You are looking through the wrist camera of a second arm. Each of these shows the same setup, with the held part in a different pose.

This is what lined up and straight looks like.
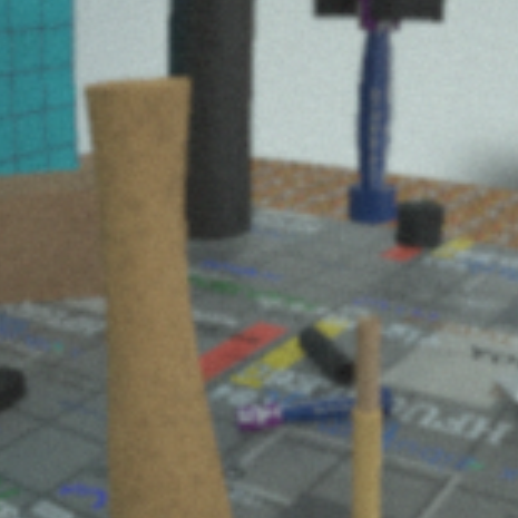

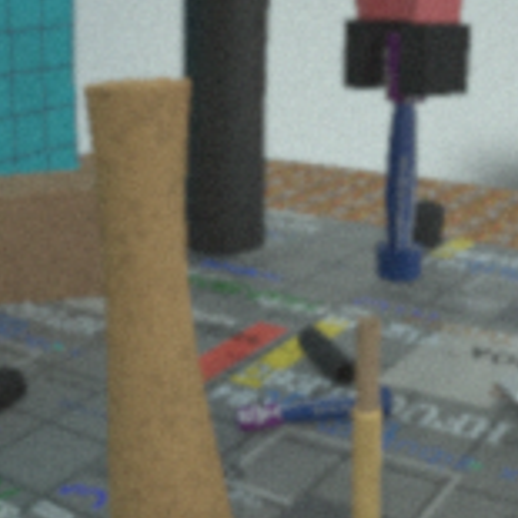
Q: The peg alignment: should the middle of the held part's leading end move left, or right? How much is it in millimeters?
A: left, 7.4 mm

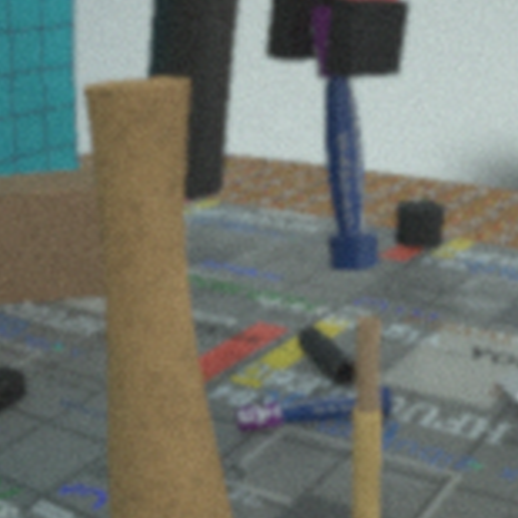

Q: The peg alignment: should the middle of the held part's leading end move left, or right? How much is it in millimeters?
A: right, 3.8 mm

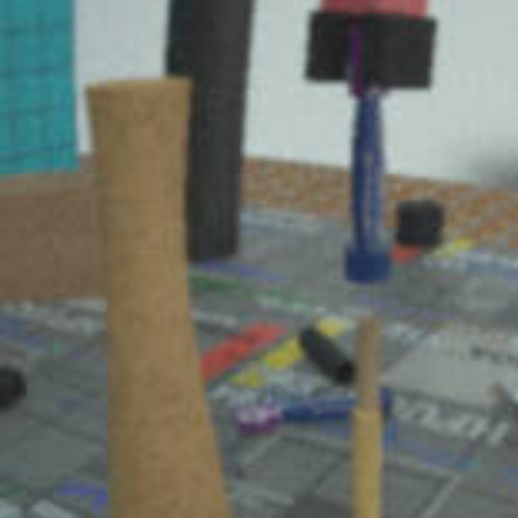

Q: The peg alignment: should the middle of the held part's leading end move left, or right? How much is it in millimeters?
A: right, 0.5 mm

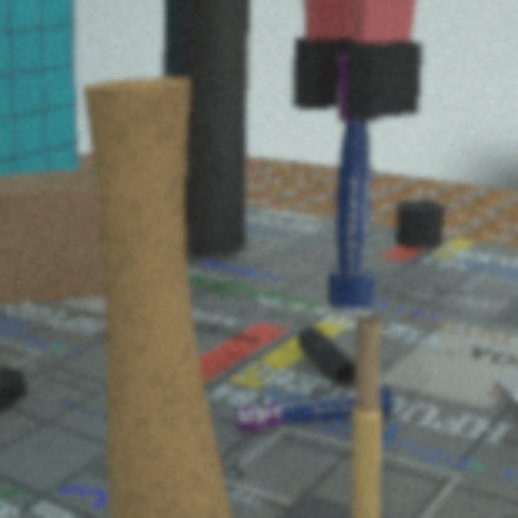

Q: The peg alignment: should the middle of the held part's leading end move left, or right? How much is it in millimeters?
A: right, 4.6 mm

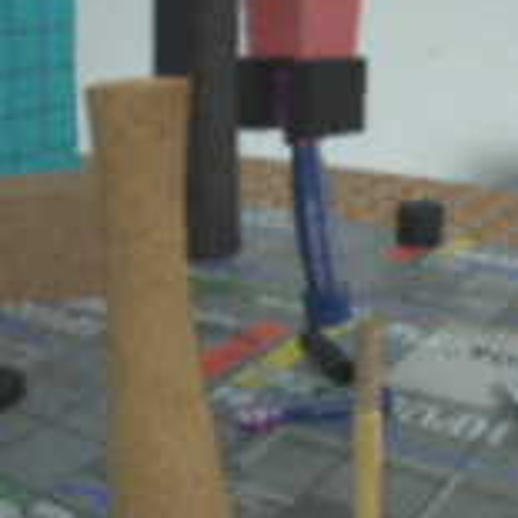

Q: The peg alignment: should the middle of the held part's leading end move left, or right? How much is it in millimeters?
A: right, 10.2 mm
